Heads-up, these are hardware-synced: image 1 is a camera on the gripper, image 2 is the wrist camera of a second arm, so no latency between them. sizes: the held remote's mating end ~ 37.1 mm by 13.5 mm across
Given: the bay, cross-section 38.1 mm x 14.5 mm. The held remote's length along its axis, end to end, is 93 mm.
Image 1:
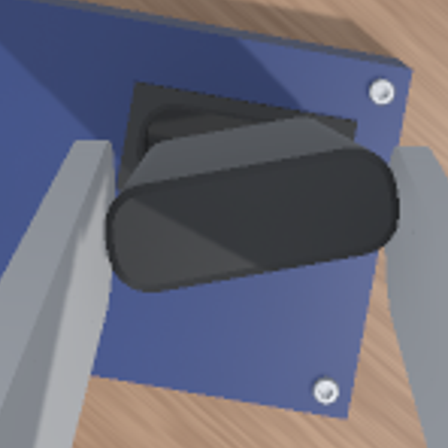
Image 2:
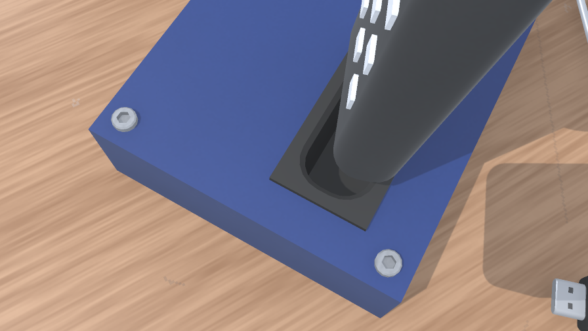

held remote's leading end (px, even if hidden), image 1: (237, 162)
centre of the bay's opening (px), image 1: (236, 155)
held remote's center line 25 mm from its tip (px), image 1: (240, 173)
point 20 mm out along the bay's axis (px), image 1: (238, 174)
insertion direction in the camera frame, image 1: [-0.02, -0.06, 1.00]
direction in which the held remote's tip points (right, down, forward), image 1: [-0.02, 0.04, 1.00]
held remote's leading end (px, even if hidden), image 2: (373, 97)
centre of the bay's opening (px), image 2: (367, 115)
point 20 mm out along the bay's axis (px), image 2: (383, 65)
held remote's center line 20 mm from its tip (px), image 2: (403, 44)
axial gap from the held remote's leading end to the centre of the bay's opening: 8.1 mm
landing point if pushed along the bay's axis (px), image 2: (367, 115)
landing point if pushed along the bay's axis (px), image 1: (236, 155)

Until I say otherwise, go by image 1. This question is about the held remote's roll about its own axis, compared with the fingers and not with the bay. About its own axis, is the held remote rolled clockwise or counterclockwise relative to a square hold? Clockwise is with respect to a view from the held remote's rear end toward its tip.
counterclockwise

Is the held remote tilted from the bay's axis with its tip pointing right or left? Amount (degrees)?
0 deg

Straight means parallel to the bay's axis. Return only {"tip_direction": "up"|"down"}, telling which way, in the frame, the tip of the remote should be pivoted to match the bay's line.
{"tip_direction": "up"}

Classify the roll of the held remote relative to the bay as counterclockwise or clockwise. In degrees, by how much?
20 deg counterclockwise

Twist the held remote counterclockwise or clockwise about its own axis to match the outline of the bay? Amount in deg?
20 deg clockwise

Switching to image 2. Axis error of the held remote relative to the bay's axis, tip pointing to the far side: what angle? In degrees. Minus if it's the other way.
0
